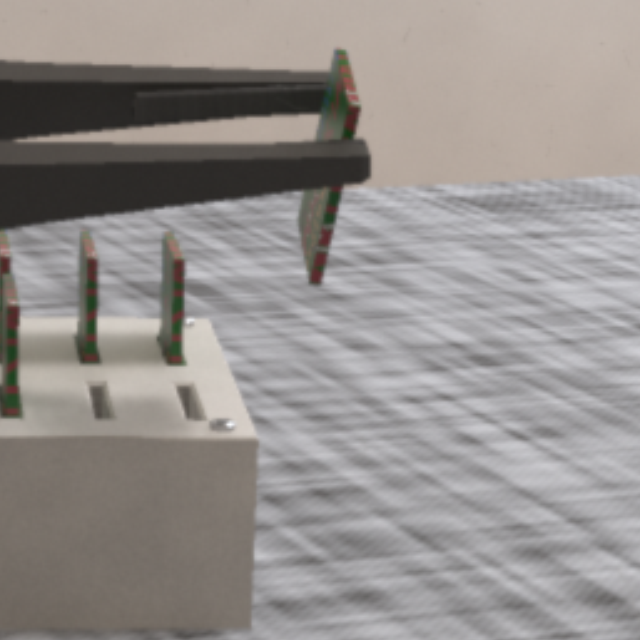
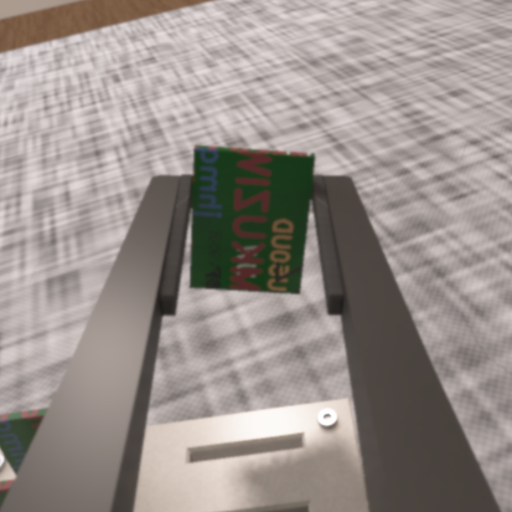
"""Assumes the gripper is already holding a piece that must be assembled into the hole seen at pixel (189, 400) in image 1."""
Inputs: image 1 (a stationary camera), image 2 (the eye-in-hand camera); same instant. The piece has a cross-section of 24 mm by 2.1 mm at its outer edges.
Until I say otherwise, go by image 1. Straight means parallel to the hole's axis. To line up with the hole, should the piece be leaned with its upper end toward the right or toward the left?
Its upper end should be leaned toward the left.

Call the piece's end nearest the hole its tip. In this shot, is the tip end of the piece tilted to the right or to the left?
It's tilted to the left.

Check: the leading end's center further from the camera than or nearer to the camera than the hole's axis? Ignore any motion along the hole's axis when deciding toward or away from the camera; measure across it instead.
nearer

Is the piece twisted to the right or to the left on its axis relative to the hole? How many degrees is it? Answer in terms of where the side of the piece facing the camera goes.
0.7° left

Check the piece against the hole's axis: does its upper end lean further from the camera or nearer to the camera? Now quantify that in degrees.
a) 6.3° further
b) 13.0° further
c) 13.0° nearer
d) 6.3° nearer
c

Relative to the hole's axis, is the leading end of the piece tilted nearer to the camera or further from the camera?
further
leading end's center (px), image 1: (308, 253)
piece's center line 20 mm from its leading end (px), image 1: (332, 144)
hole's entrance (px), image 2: (245, 447)
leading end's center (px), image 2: (245, 289)
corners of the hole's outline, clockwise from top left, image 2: (189, 450), (301, 434), (302, 445), (188, 461)
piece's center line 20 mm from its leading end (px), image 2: (251, 205)
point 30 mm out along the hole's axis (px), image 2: (216, 346)
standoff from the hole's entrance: 27.0 mm
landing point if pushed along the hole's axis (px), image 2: (265, 376)
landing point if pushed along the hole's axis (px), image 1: (301, 408)
